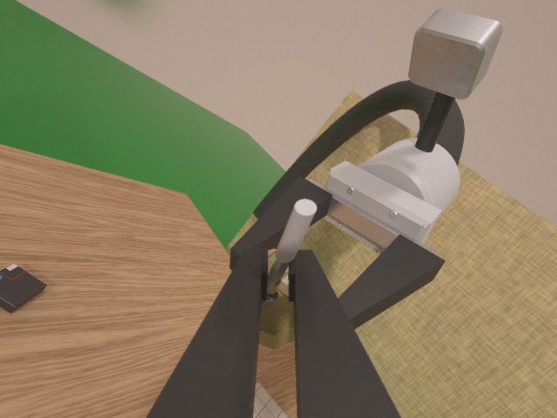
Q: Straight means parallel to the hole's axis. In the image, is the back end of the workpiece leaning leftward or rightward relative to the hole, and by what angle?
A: Rightward, 13°
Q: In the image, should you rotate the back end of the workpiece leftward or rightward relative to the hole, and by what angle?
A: Leftward, 13°
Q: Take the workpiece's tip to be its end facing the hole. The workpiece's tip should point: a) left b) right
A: b
